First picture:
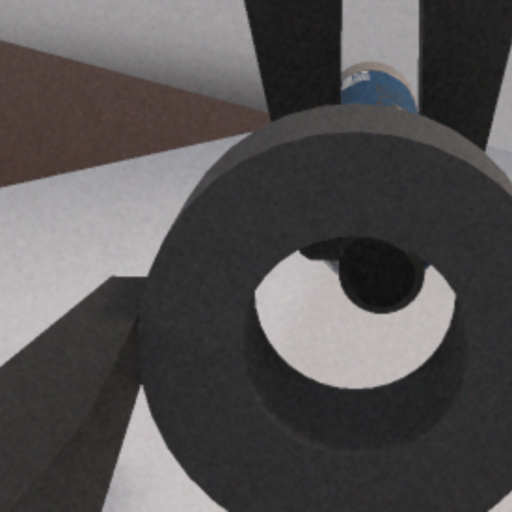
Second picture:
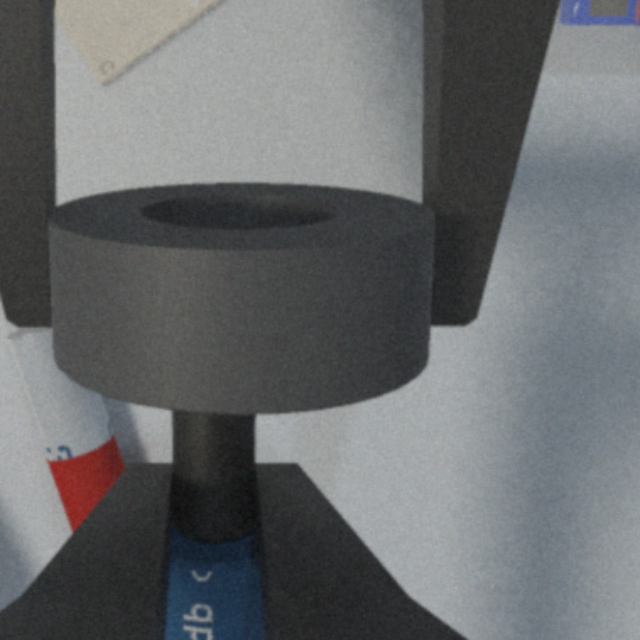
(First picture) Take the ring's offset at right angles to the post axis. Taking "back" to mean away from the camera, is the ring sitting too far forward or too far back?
too far back
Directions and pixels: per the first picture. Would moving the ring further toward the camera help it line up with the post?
Yes
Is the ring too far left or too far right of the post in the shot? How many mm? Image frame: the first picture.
Left, 2.8 mm
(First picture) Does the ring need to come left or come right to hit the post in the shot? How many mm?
Right, 2.8 mm
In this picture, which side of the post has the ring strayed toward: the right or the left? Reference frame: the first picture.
It has strayed toward the left.
